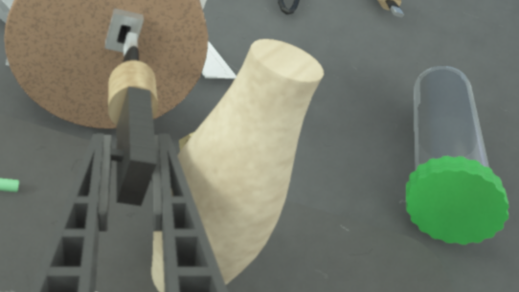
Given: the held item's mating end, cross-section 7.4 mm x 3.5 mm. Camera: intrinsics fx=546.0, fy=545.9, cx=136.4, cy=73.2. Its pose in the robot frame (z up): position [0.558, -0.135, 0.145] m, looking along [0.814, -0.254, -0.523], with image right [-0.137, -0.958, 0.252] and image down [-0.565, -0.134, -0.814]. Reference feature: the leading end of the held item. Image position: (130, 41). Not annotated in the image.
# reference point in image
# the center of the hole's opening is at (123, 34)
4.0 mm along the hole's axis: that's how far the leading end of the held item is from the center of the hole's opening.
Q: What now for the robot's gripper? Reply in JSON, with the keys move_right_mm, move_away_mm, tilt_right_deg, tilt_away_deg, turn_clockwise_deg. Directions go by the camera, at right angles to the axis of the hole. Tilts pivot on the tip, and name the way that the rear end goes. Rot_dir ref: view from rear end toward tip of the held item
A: {"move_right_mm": -2.4, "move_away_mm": -0.5, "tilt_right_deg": -1, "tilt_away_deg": -1, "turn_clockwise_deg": 1}

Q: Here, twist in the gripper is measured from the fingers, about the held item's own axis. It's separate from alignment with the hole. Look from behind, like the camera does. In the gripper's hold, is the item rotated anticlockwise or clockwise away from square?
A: It's rotated clockwise by 14 degrees.

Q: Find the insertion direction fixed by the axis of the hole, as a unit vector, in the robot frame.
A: [0.99, -0.13, 0.00]

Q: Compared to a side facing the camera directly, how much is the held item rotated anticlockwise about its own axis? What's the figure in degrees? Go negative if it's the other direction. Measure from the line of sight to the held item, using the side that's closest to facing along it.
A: -16

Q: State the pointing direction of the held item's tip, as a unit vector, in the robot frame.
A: [0.99, -0.11, 0.02]

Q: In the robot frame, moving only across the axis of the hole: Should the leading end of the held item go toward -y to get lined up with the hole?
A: No

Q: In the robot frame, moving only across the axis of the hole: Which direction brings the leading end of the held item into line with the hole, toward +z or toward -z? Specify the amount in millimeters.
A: 0.1 mm -z
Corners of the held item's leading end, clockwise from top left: (128, 31), (137, 33), (132, 50), (123, 48)
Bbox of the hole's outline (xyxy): [116, 24, 131, 44]
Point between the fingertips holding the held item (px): (131, 143)
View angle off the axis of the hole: 29°
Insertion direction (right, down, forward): [-0.01, -0.54, 0.84]
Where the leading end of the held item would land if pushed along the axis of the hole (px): (130, 35)
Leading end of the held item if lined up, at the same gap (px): (123, 39)
